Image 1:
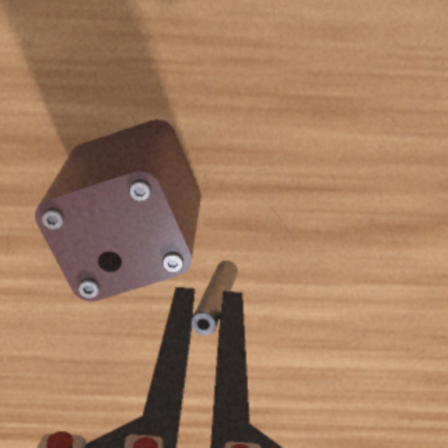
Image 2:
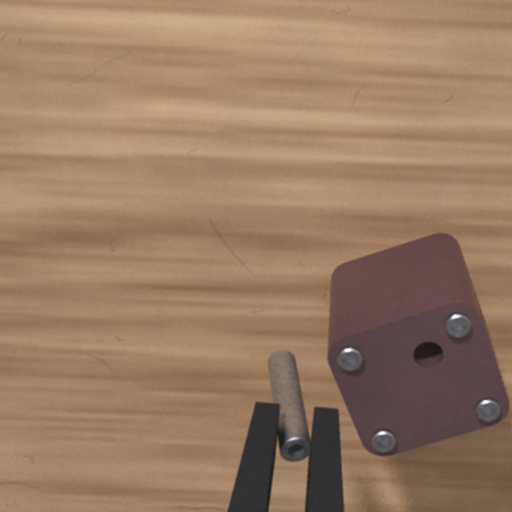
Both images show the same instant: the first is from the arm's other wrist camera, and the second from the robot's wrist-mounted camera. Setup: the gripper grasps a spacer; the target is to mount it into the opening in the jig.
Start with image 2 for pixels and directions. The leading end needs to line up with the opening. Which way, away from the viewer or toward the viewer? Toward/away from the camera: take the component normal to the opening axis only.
away
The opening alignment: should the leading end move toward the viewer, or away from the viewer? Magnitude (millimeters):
away, 1 mm
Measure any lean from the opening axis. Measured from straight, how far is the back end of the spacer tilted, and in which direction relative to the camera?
6.3°, away from the camera
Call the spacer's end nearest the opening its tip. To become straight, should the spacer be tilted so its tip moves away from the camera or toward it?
It should be tilted so its tip moves away from the camera.
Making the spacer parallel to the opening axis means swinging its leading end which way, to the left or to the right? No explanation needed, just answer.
right
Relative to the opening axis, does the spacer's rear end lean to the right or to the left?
right
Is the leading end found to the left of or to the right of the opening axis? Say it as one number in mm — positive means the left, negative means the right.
34
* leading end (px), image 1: (227, 270)
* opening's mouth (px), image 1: (109, 261)
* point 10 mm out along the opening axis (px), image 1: (102, 281)
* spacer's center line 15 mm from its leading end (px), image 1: (215, 296)
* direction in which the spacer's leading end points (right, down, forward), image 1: [0.15, -0.24, 0.96]
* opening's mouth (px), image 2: (428, 354)
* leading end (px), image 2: (281, 361)
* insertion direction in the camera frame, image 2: [-0.02, -0.35, 0.94]
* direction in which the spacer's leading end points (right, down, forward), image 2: [-0.19, -0.44, 0.88]
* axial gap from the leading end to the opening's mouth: 4 mm
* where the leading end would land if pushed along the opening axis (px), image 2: (282, 352)
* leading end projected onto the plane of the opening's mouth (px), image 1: (227, 263)
